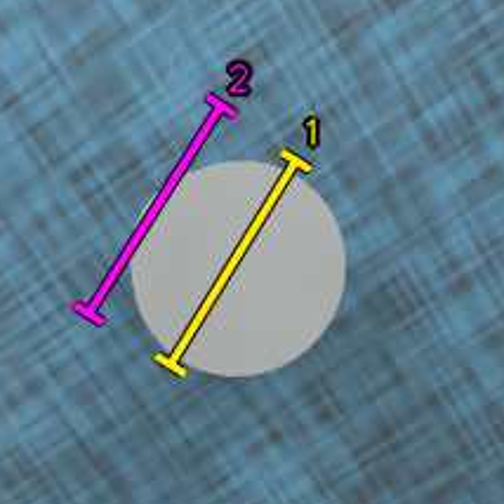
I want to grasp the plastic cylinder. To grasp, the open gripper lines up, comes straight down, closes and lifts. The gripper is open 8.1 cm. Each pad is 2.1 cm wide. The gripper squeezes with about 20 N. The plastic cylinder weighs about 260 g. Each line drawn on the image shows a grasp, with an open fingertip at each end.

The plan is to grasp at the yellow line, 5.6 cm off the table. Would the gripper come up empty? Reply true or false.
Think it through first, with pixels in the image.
Open fingertips: (170, 364) and (295, 160)
Way in: clear.
The fingers overlap it by 2.5 cm from their tips.
Width at the pads: 6.7 cm
Once gripped, the pads press on it head-on.
Weight: about 260 g
Center of mass: (224, 262), 0.1 cm horizontally from the middle of where it's gripped
The pads can hold that.
Answer: false
